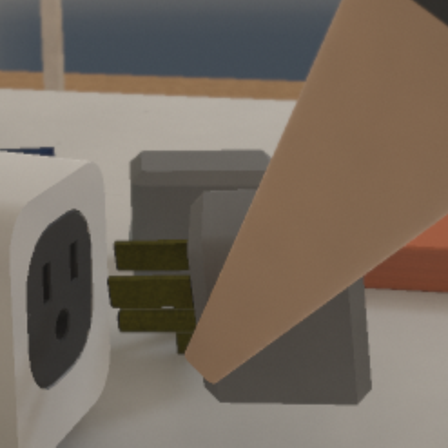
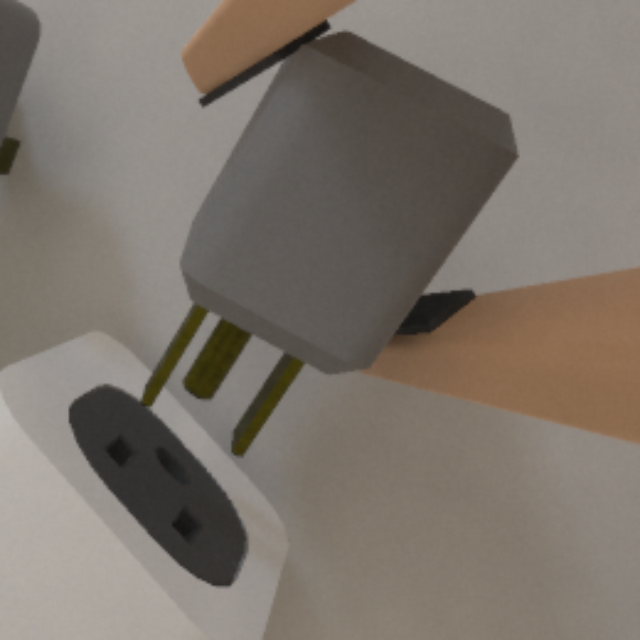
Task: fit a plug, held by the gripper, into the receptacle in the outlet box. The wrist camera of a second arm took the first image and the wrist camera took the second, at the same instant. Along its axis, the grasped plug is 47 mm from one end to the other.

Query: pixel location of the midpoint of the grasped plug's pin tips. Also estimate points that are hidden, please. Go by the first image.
[115, 295]
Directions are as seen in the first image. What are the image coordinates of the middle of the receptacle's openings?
[61, 297]
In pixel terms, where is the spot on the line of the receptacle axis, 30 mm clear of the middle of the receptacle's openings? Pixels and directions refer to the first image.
[206, 323]
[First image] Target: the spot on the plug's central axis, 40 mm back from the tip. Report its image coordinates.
[323, 294]
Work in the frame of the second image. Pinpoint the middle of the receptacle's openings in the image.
[163, 477]
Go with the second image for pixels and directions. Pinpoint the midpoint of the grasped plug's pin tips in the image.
[193, 407]
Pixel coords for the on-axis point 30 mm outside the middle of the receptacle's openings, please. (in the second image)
[337, 328]
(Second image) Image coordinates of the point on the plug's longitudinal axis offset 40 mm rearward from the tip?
[367, 128]
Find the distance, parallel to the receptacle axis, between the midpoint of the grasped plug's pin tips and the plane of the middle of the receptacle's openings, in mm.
9.8 mm
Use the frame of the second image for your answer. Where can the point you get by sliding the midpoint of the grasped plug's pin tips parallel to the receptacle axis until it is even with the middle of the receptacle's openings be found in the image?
[141, 453]
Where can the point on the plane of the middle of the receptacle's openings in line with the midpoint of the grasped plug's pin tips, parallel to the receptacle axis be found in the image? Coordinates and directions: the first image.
[70, 287]
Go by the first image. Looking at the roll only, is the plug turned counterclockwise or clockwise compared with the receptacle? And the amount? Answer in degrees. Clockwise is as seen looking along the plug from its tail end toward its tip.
counterclockwise, 12°
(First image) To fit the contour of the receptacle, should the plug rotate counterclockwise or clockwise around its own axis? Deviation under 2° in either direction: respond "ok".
clockwise
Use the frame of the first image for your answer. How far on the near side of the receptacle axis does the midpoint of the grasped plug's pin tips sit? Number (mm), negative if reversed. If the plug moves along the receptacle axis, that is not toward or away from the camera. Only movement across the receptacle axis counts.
-3.8
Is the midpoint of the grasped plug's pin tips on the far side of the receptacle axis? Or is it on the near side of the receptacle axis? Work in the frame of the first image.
far side
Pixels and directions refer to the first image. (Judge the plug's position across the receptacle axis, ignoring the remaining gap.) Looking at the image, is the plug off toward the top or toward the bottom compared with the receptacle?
It's off toward the top of the image.
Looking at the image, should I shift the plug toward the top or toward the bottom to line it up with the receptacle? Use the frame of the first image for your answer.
Shift it toward the bottom of the image.
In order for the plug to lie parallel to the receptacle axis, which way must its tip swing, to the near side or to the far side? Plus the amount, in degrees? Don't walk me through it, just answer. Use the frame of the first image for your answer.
far side, 13°
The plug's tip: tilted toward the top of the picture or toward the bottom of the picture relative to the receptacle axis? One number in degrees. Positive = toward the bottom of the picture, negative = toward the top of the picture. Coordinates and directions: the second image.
+15
